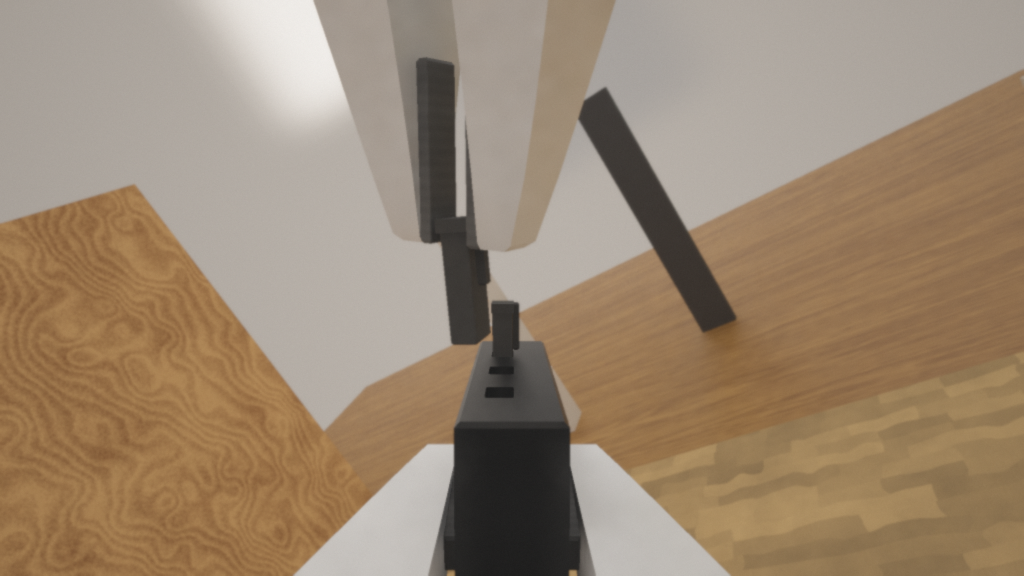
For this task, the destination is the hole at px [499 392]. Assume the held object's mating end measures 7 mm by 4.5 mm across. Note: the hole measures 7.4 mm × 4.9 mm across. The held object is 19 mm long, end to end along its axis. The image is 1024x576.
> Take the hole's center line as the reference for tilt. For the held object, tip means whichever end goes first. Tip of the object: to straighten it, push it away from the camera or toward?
Toward
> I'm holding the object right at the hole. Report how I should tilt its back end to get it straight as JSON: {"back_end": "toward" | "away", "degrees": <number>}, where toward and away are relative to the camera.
{"back_end": "away", "degrees": 4}
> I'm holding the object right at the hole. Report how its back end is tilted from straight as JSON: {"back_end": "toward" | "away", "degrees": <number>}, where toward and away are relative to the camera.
{"back_end": "toward", "degrees": 4}
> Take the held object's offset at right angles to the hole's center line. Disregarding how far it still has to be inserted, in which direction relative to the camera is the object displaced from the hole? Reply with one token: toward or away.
toward
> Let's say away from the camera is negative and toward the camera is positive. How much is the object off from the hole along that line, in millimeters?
+5 mm
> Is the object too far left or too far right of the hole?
left
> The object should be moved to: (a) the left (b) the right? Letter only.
b
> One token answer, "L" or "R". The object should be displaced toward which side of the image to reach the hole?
R
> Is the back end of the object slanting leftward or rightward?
It slants leftward.
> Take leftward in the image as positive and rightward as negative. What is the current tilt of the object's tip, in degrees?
-5°
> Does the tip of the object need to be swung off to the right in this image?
No.
